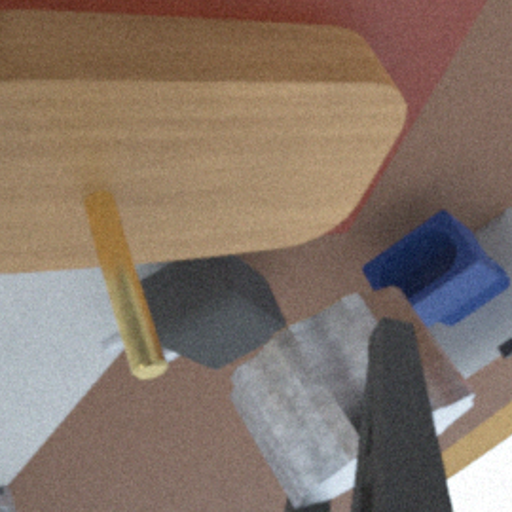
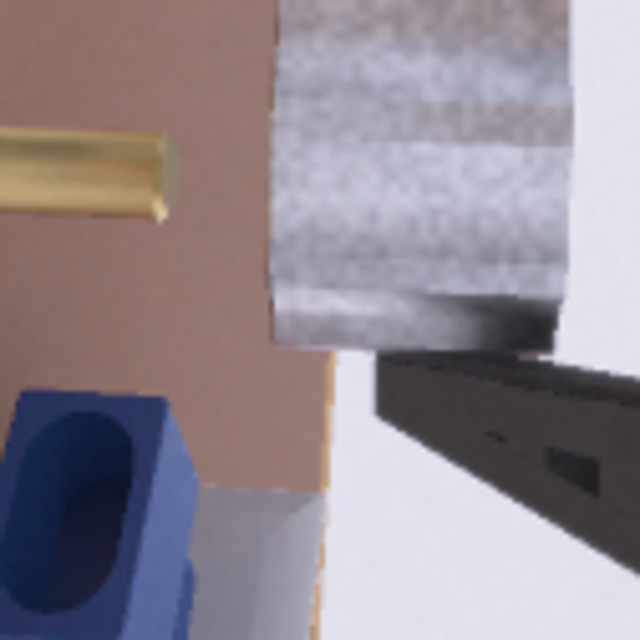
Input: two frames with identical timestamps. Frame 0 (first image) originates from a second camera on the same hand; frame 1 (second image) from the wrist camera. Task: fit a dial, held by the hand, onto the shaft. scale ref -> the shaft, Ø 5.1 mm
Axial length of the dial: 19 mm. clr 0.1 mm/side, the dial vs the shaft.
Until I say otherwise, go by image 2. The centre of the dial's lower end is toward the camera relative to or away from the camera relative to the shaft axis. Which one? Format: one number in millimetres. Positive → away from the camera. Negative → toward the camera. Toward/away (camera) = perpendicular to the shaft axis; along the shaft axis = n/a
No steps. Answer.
24.6

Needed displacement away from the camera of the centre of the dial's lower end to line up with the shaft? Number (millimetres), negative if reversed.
-24.6

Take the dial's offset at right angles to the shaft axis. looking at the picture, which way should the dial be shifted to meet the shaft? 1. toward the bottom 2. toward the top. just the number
1

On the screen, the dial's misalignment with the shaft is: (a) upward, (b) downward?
(a) upward

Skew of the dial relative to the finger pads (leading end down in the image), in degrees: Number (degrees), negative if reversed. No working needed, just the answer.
-1

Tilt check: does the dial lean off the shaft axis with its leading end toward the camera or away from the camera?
Toward
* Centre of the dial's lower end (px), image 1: (317, 346)
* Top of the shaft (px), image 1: (151, 372)
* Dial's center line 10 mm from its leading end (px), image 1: (353, 401)
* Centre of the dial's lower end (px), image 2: (283, 135)
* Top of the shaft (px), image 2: (170, 176)
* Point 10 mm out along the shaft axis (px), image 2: (341, 183)
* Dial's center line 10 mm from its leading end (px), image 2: (421, 139)
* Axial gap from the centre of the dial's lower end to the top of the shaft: 1.9 mm
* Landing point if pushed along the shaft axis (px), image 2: (257, 134)
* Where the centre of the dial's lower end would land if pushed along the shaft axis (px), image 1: (312, 335)
